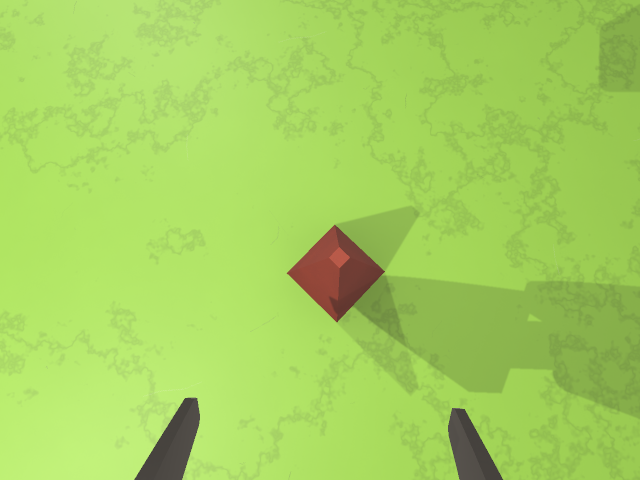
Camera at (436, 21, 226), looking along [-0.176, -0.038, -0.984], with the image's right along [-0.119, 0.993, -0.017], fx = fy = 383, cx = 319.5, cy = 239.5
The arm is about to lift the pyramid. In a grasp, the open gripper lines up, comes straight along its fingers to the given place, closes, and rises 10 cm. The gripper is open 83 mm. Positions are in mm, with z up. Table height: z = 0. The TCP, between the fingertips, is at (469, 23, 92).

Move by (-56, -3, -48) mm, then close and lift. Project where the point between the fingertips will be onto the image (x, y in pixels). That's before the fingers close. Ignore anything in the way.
(332, 262)

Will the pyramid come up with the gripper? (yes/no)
yes

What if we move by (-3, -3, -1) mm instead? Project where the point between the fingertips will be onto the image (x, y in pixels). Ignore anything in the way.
(316, 400)

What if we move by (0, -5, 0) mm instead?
(307, 410)

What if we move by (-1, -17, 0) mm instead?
(271, 403)

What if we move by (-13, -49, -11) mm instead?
(195, 350)

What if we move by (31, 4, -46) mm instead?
(325, 461)

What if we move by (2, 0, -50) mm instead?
(323, 388)

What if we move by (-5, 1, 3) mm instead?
(329, 398)

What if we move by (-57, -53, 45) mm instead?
(134, 187)
